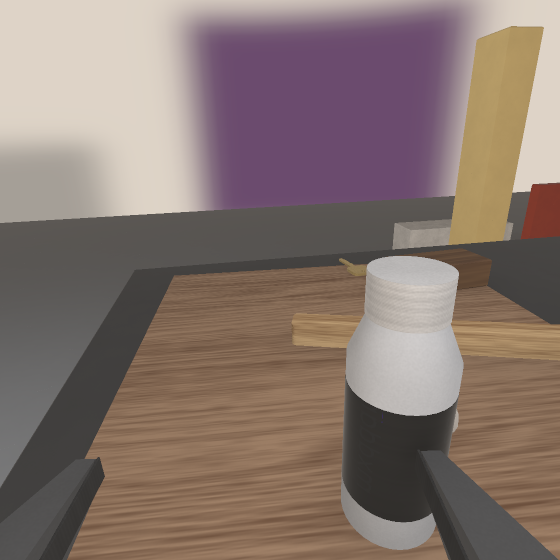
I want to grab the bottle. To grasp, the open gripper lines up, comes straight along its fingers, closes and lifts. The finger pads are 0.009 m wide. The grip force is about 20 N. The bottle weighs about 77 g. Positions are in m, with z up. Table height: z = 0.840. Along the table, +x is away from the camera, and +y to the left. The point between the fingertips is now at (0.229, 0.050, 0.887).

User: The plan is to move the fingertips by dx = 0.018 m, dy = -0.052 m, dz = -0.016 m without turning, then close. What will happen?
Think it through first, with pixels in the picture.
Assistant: Open fingertips: (264, 456) and (530, 449)
Their height above the table: 0.031 m
Way in: clear.
The fingers overlap it by 0.016 m from their tips.
Width at the pads: 0.037 m
Once gripped, the pads press on it about 15° from head-on.
Weight: about 77 g
Center of mass: (396, 412)
The pads can hold that.
Answer: It's held firmly, and lifts cleanly.

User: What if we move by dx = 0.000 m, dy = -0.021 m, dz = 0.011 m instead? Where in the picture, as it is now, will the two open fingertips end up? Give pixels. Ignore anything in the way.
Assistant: (163, 439) and (487, 431)

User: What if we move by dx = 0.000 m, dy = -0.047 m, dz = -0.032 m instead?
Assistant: (251, 531) and (539, 525)

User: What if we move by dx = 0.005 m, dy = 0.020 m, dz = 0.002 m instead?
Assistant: (50, 451) and (352, 444)
